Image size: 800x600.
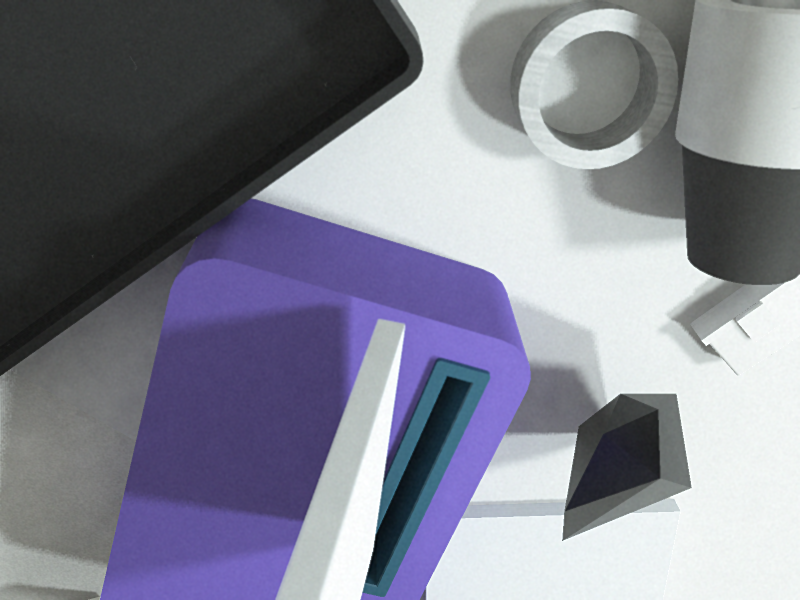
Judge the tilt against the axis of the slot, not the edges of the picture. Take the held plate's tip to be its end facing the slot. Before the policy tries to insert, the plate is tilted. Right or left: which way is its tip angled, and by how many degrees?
Right, 11.0 degrees
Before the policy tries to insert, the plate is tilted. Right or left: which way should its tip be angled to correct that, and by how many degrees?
Left, 11.0 degrees
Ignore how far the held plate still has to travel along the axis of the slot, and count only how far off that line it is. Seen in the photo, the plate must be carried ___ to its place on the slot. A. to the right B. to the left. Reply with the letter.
A
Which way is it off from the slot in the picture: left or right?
Left
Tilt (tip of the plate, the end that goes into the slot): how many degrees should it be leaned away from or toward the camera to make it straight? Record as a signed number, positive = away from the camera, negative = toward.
2.6°
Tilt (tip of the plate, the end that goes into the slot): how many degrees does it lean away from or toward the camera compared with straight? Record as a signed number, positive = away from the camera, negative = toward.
-2.6°
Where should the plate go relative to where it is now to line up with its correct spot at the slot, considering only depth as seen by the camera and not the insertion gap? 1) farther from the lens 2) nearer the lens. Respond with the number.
1
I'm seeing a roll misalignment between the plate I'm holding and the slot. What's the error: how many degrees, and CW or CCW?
12.2° CCW
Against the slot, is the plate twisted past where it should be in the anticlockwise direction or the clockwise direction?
anticlockwise
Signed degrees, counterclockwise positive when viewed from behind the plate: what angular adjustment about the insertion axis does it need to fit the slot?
-12.2
